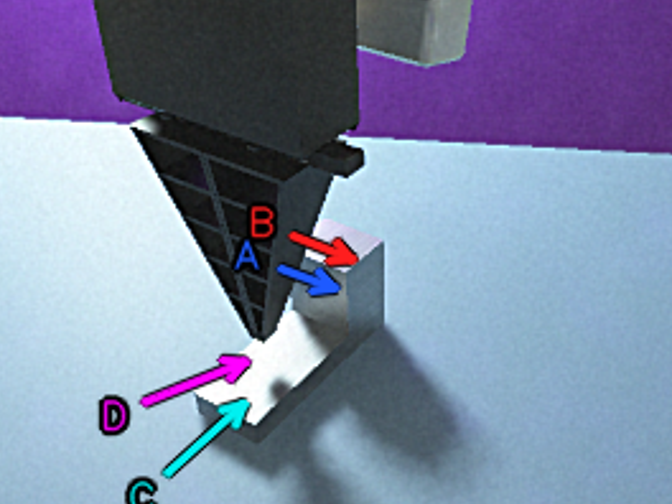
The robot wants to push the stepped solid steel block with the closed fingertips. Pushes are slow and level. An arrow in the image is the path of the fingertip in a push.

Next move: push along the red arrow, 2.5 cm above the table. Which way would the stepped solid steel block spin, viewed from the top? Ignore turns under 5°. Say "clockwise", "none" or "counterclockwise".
clockwise
